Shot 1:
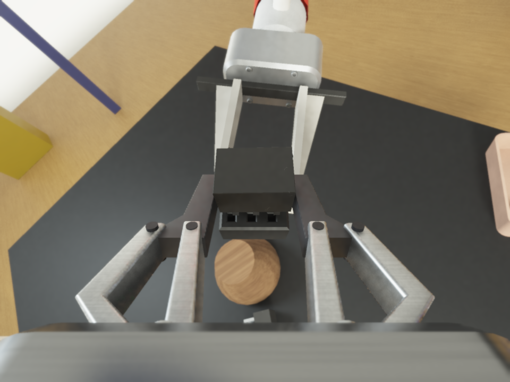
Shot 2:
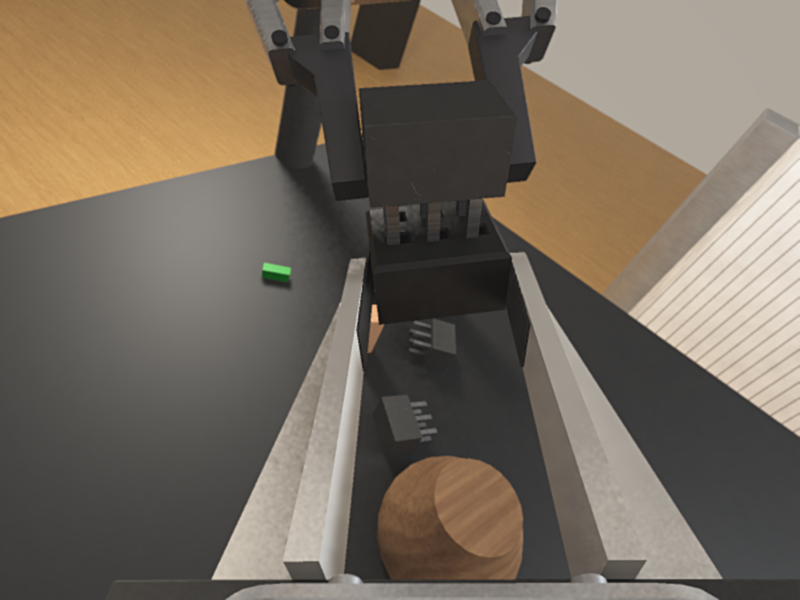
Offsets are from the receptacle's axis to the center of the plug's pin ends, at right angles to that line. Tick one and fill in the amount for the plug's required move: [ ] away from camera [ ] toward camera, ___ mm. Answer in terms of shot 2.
Away from camera, 3.0 mm

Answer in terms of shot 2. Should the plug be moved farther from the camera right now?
Yes

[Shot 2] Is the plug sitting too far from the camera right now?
No

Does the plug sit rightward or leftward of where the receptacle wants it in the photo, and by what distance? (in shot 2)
Leftward, 2.2 mm

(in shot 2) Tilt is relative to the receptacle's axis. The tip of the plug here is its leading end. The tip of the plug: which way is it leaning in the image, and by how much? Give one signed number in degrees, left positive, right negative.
2°

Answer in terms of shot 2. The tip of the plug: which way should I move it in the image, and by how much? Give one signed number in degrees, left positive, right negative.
-2°

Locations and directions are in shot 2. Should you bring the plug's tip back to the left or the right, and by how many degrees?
The right, 2°
